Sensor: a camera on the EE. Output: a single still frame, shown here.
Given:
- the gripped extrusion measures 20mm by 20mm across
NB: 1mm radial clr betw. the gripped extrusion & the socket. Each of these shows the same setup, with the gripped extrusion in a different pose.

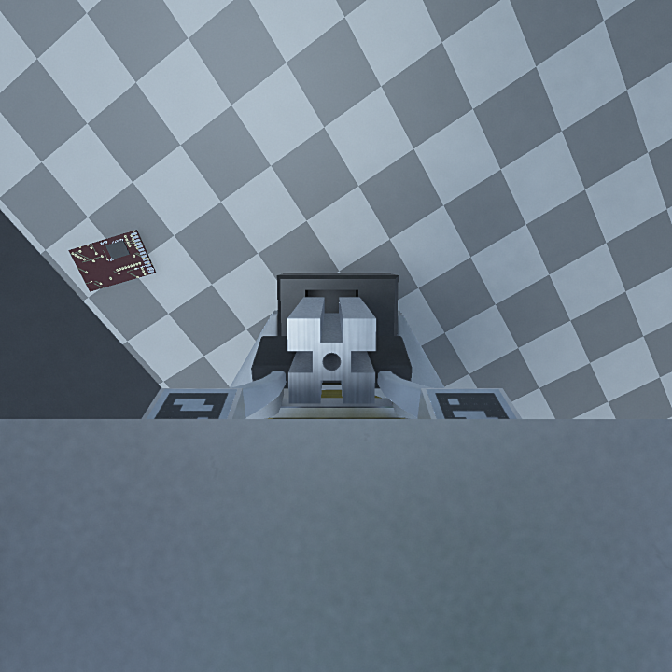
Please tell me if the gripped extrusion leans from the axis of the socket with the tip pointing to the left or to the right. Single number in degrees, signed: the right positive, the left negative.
0.0
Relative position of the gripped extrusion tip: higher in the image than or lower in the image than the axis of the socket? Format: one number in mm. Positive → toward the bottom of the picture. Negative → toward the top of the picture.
0.0
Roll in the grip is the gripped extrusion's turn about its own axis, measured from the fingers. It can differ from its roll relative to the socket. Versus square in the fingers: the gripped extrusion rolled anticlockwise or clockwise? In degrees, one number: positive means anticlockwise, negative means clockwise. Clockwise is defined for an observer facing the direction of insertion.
0.0
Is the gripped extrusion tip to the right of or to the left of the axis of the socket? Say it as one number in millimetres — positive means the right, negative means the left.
0.0
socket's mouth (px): [331, 316]
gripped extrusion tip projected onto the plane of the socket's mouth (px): [331, 316]
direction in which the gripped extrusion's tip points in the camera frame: [0.00, -0.18, 0.98]

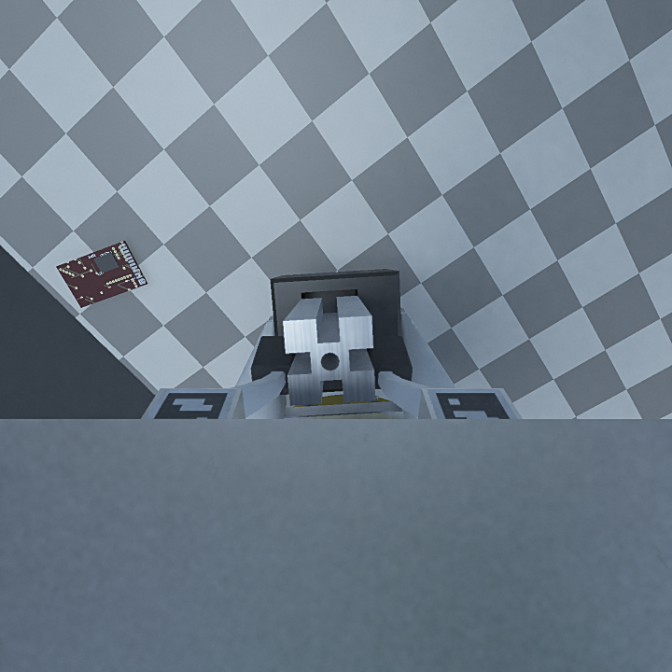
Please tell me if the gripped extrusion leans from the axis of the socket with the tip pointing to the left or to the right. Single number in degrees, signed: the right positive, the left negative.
0.1
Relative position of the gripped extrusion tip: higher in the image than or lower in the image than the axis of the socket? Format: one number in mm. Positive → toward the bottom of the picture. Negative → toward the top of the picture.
0.4
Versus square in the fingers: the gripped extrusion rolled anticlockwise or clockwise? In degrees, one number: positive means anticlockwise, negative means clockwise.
3.5
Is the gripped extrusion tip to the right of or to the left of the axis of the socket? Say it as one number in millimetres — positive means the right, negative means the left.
0.0
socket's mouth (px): [330, 318]
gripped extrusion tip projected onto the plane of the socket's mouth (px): [331, 320]
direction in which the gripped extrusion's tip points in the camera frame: [0.00, -0.18, 0.98]

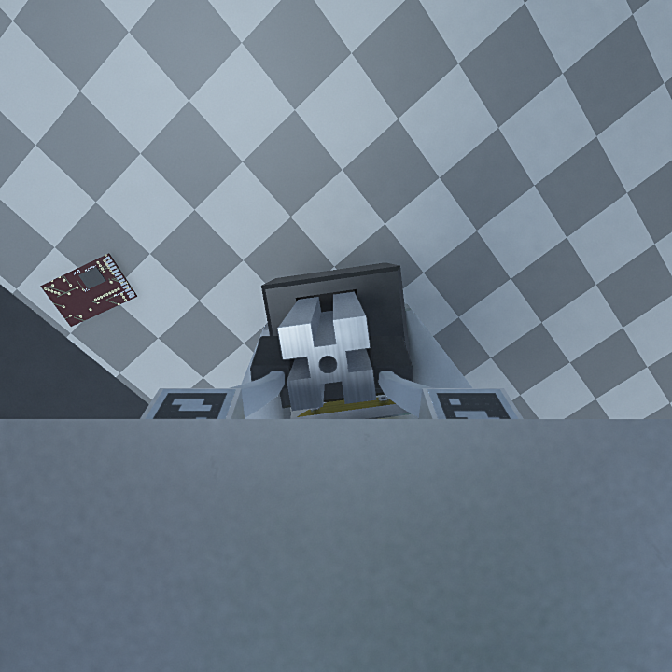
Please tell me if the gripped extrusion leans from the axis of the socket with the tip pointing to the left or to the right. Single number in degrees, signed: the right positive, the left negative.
0.4
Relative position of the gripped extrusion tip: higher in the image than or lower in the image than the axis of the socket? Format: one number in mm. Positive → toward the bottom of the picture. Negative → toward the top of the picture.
-0.2
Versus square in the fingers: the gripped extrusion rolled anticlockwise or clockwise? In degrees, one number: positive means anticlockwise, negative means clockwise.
8.0
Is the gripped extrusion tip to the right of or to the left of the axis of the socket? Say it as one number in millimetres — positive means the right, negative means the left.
-0.1
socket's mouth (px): [330, 323]
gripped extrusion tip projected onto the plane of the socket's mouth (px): [330, 322]
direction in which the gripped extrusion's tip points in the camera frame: [0.00, -0.20, 0.98]

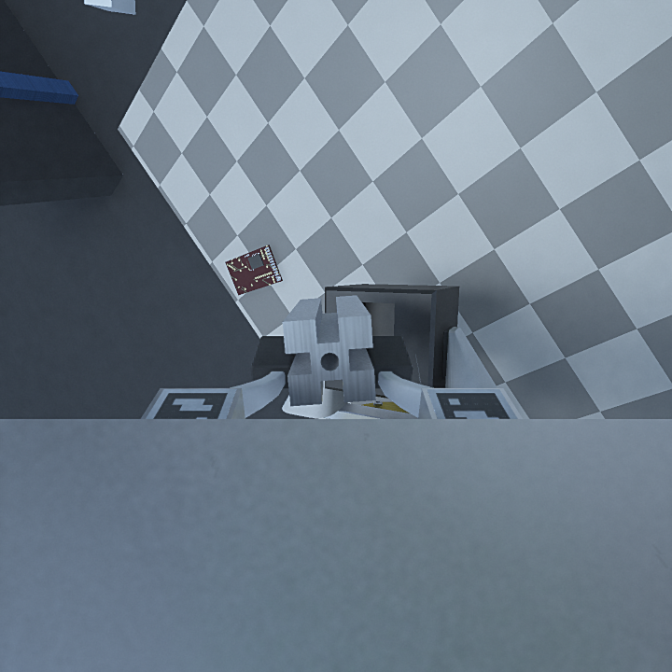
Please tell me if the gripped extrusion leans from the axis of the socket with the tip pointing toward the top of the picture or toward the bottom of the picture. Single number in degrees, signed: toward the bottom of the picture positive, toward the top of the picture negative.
-9.2
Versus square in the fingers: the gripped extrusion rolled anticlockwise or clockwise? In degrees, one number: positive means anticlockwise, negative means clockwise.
4.2
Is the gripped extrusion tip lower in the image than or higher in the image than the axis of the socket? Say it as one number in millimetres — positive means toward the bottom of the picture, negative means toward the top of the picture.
-5.2
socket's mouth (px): [369, 328]
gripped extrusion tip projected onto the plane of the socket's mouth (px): [366, 316]
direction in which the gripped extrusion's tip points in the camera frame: [0.00, -0.18, 0.98]

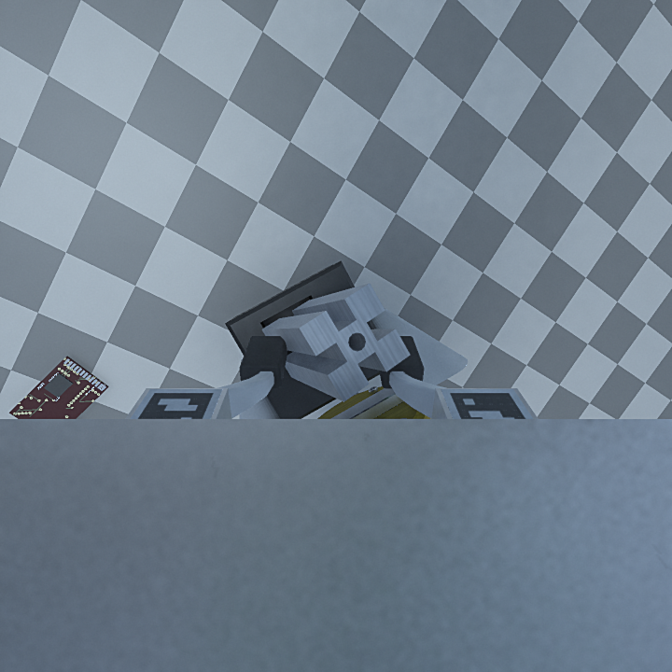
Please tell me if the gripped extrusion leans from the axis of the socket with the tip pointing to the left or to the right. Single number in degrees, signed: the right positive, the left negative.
-9.9
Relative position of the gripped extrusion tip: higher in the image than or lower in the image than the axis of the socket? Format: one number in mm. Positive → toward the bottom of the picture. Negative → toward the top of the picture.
0.6
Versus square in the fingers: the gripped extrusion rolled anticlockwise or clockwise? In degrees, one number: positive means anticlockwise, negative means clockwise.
31.9
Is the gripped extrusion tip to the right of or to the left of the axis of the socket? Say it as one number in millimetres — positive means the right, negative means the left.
-0.4
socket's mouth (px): [299, 333]
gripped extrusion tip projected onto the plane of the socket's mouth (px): [298, 335]
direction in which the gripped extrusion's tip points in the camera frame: [-0.30, -0.01, 0.95]

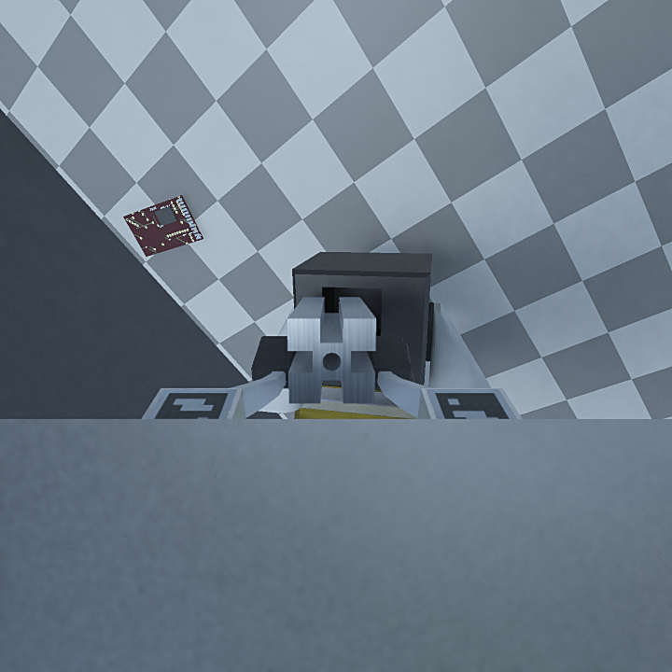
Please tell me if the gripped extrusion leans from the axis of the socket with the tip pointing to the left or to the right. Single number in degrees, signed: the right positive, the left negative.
-12.9
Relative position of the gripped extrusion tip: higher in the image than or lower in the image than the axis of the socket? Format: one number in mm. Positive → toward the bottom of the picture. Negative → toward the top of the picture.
1.6
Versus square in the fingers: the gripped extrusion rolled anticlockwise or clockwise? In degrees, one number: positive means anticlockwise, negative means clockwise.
0.0
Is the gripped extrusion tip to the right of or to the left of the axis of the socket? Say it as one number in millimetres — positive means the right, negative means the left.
-6.1
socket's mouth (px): [351, 316]
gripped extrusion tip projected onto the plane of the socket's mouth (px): [335, 319]
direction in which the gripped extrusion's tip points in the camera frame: [0.00, -0.18, 0.98]

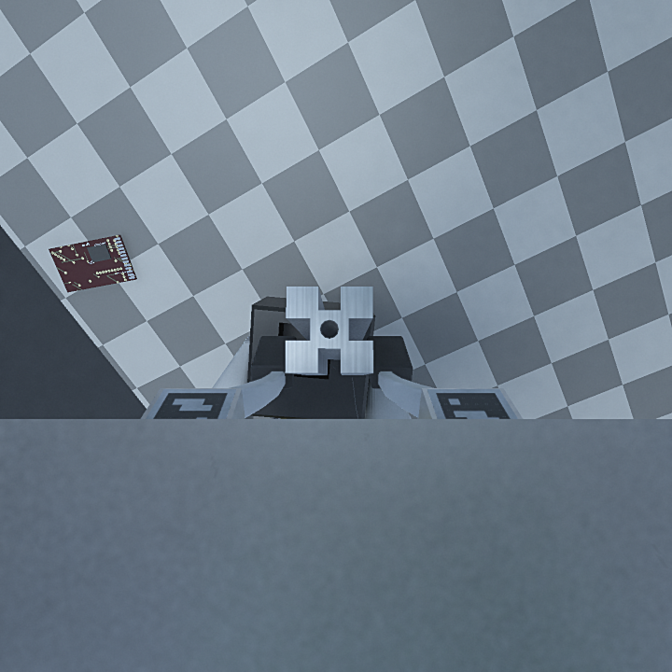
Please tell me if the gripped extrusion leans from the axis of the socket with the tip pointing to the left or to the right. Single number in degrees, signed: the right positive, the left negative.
1.6
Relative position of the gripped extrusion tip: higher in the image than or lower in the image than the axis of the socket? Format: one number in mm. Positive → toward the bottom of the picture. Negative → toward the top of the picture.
-5.5
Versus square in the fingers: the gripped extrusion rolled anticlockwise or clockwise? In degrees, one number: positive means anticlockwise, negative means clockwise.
-0.2
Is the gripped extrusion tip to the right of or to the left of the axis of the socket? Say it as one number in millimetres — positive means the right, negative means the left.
12.2
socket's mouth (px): [304, 351]
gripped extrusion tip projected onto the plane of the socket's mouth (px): [334, 338]
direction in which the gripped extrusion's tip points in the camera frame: [0.03, 0.10, 0.99]

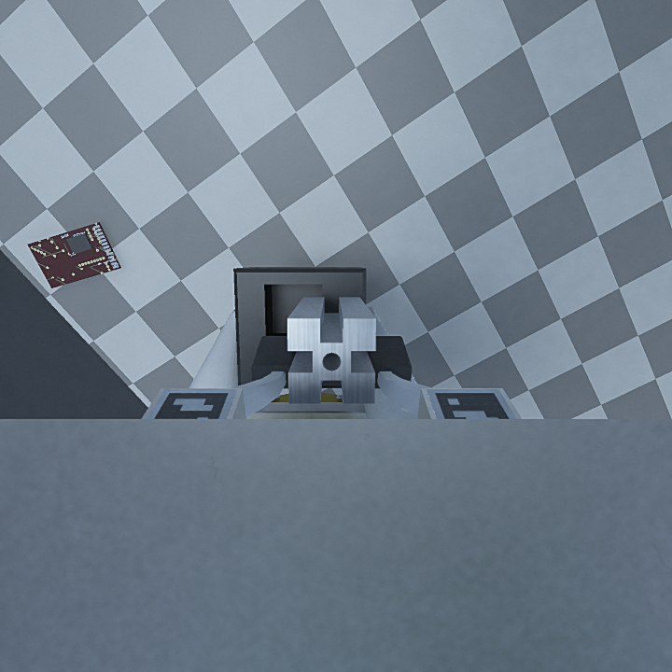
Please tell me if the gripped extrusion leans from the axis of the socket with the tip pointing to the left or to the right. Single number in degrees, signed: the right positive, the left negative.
0.0
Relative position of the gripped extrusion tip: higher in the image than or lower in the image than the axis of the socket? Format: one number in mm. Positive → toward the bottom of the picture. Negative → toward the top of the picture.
3.1
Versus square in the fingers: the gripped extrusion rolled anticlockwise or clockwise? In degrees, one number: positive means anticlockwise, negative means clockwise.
0.0
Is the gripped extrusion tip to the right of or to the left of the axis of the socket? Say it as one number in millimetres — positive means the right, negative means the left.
14.4
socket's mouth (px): [293, 313]
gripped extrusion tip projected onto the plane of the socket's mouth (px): [331, 321]
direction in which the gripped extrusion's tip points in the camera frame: [0.00, -0.18, 0.98]
